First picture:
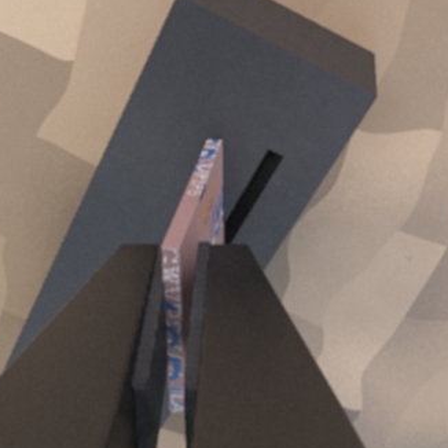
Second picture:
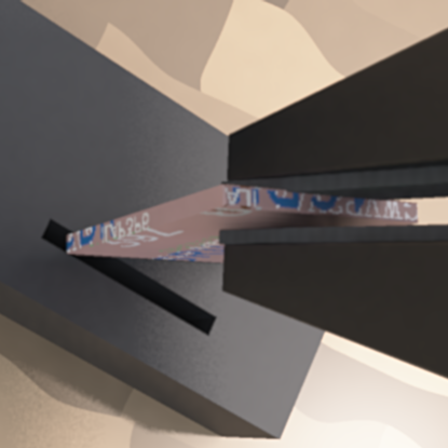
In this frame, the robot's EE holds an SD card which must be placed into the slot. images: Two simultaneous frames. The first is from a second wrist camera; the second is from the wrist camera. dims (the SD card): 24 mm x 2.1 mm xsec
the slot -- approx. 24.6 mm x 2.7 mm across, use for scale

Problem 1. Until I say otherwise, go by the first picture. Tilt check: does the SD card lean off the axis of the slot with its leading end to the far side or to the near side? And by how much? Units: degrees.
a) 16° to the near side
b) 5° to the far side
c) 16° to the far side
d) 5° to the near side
b
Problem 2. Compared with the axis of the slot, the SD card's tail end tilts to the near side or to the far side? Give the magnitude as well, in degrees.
Near side, 5°
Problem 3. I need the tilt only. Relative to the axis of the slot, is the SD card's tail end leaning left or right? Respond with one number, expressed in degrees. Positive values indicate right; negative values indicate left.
-3
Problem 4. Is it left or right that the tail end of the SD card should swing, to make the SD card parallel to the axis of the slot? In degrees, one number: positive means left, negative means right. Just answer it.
-3
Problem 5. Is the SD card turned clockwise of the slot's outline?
No.
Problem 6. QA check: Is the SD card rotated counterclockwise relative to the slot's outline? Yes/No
Yes
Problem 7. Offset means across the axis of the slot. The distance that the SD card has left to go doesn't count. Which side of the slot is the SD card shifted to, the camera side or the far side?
The camera side, 1.3 mm.
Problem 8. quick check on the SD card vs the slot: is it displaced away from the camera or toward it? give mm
toward the camera, 1.3 mm
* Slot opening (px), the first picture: (239, 214)
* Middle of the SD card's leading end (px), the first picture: (216, 214)
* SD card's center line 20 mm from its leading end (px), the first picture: (192, 283)
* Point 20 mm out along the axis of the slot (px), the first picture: (225, 293)
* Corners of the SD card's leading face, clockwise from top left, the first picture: (207, 139), (222, 139), (223, 282), (210, 281)
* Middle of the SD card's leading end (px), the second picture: (156, 250)
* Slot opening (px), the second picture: (131, 278)
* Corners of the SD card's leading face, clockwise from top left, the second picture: (66, 235), (240, 247), (241, 264), (66, 253)
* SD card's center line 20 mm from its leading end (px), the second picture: (254, 223)
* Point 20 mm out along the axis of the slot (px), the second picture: (209, 262)
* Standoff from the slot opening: 3.2 mm
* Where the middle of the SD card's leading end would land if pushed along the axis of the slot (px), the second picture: (145, 253)
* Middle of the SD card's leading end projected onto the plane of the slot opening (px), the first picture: (218, 202)
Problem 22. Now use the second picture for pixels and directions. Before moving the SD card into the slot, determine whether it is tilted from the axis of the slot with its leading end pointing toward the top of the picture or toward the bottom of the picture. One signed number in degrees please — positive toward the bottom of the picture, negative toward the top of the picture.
1
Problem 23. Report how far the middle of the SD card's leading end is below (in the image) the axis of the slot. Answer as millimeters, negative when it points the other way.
-2.6
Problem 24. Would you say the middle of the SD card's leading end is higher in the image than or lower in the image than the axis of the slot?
Higher
